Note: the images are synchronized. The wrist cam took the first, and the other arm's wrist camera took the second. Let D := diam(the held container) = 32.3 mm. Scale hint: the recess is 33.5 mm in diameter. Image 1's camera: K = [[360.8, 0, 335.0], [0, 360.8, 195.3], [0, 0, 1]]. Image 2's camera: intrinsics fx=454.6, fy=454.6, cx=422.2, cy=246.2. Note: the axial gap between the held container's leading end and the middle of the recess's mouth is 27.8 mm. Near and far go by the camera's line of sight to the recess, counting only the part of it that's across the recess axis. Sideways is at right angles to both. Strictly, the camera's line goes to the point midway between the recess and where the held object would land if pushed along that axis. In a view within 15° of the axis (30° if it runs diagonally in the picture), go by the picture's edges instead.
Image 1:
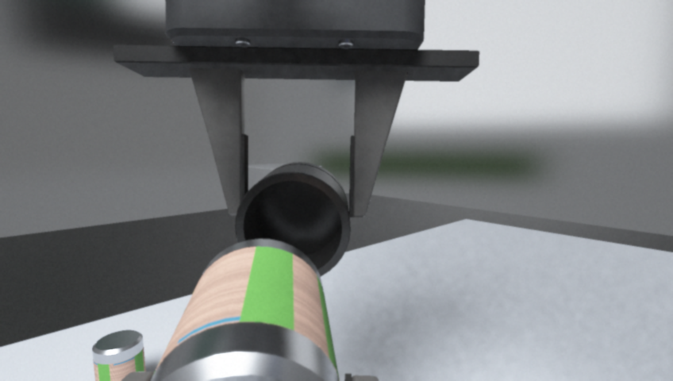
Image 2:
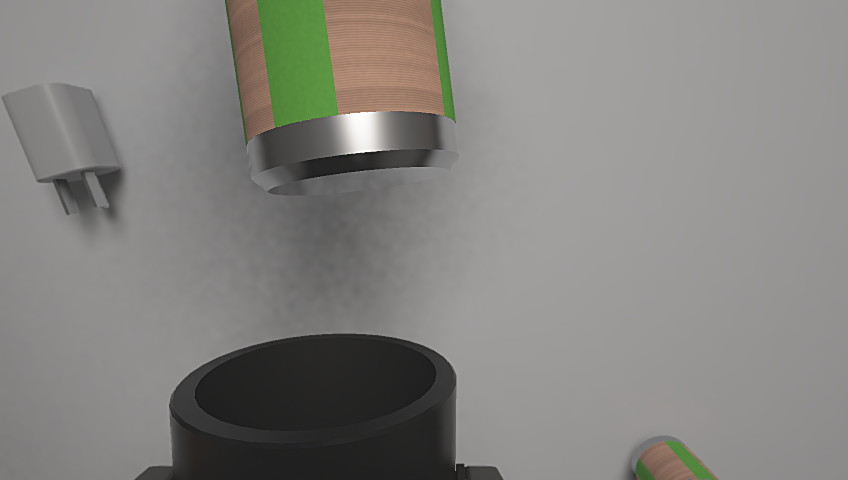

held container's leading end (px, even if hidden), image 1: (262,292)
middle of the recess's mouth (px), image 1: (292,229)
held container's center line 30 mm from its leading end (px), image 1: (251,375)
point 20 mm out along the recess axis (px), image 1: (284,250)
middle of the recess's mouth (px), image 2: (322,372)
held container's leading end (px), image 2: (360,182)
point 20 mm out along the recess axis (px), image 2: (318,236)
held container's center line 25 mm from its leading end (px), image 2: (339,23)
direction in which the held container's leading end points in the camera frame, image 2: [0.13, 0.99, 0.05]
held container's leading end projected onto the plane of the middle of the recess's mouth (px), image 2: (363,351)
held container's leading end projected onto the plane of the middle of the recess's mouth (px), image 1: (278,254)
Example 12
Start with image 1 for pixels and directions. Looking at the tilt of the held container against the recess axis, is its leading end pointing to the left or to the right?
left
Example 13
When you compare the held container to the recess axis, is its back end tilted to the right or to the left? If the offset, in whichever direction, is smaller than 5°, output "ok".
right
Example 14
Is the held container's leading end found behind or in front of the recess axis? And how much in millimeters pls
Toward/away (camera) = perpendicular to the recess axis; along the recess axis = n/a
behind, 10.1 mm
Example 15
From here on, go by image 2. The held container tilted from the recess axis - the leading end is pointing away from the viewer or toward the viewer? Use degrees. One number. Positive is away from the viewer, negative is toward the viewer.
-4.6
